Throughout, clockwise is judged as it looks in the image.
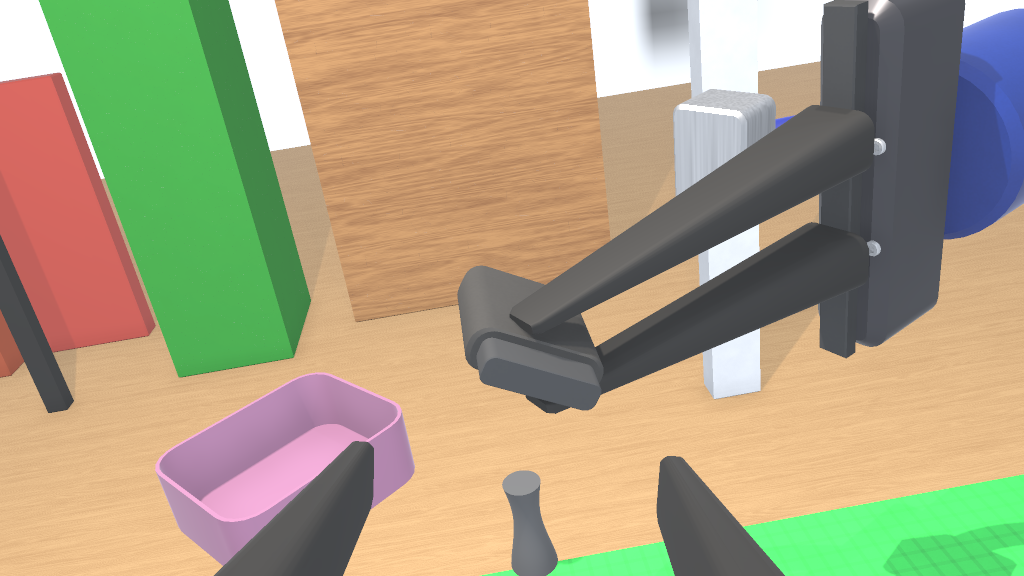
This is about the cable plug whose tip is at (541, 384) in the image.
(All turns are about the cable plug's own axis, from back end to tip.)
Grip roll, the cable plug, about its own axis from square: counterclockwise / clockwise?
clockwise
